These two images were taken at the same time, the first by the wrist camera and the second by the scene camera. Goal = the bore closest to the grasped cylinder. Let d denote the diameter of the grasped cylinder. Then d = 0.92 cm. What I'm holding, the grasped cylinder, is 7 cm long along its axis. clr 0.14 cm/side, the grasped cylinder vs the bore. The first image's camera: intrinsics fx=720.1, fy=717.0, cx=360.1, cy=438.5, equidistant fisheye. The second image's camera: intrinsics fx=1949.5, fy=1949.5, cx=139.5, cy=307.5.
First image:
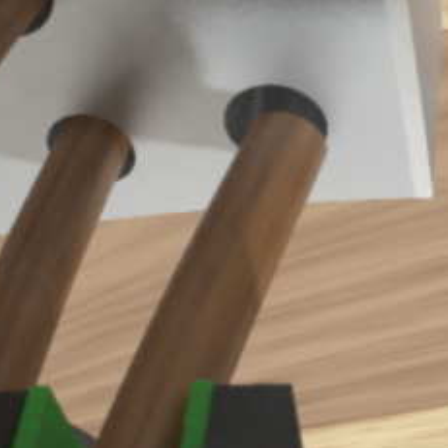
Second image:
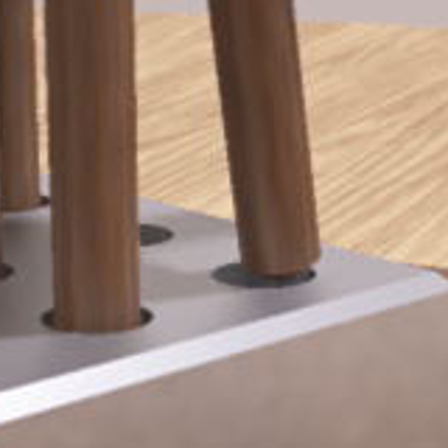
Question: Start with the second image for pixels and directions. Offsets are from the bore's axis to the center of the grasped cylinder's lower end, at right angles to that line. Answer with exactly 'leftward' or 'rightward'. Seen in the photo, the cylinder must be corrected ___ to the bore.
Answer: leftward
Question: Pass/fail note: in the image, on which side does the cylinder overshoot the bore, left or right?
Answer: Right
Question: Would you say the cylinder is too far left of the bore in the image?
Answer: No
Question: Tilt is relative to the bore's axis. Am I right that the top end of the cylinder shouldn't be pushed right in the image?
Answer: No
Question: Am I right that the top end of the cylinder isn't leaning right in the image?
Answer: Yes
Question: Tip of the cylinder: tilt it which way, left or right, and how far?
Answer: 6° to the left
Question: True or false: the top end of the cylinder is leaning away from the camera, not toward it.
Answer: False
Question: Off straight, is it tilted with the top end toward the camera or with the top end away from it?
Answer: Top toward
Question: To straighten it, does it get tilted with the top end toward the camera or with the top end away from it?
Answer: Top away
